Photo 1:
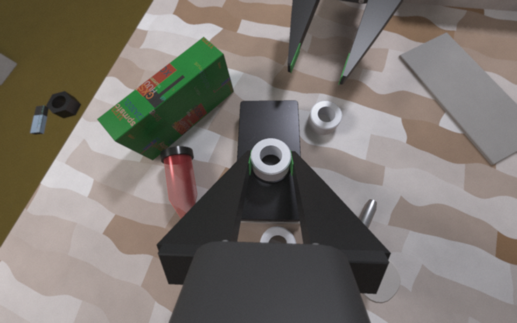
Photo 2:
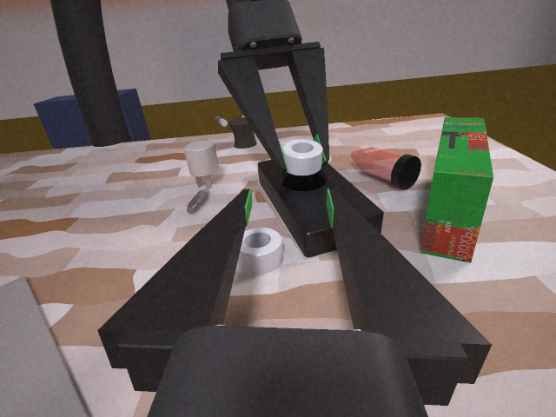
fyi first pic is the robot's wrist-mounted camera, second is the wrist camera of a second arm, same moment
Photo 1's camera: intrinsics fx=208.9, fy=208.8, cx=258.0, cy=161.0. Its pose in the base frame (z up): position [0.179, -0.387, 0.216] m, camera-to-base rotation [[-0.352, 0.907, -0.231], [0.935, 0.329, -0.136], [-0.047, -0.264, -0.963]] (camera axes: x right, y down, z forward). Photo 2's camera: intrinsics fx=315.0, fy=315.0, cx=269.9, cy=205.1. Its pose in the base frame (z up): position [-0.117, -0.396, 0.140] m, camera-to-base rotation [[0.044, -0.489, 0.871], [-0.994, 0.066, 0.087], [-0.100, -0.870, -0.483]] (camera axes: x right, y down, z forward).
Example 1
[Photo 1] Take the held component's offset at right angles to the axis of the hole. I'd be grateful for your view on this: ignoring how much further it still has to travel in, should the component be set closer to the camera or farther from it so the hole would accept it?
farther
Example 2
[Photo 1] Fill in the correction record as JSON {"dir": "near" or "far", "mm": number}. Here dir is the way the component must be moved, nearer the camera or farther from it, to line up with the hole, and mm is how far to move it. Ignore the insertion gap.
{"dir": "far", "mm": 4.4}
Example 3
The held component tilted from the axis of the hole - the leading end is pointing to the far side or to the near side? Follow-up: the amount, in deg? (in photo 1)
Near side, 5 degrees
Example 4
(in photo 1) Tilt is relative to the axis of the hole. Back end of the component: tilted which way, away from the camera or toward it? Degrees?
Away from the camera, 5°
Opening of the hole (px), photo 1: (271, 163)
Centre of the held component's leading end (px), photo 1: (270, 163)
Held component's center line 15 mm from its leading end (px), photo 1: (270, 156)
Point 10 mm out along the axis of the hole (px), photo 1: (271, 159)
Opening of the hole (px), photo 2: (303, 179)
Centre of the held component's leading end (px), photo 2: (302, 165)
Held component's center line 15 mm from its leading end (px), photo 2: (302, 149)
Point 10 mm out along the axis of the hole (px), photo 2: (303, 168)
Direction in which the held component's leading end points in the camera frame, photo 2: [0.05, 0.79, 0.61]
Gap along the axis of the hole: 11.2 mm
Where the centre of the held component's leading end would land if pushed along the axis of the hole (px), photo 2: (302, 176)
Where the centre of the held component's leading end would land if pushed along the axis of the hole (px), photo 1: (270, 167)
